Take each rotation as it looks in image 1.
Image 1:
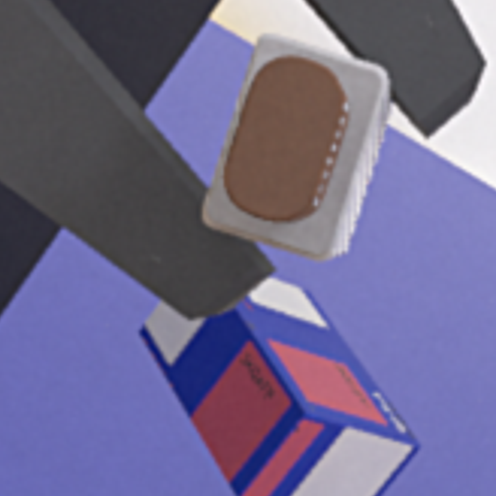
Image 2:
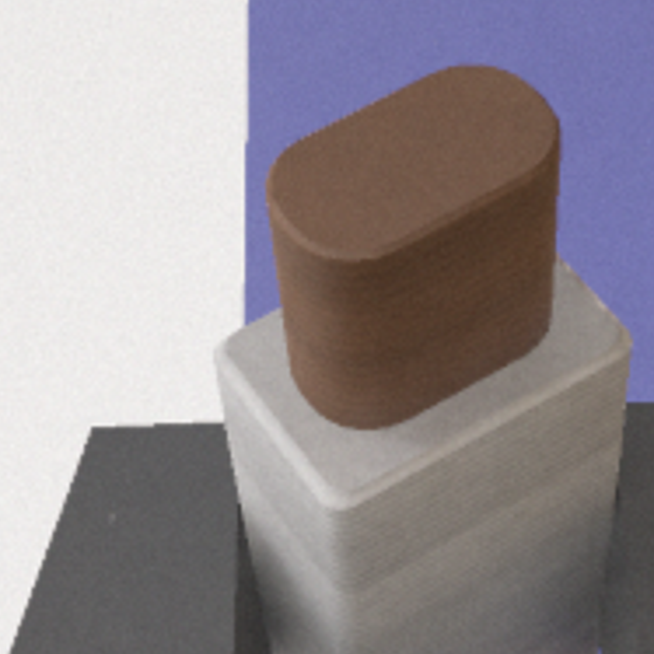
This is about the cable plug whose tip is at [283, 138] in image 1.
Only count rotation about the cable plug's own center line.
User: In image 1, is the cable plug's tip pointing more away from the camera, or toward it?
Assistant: toward
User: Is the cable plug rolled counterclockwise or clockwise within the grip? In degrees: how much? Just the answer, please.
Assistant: counterclockwise, 31 degrees
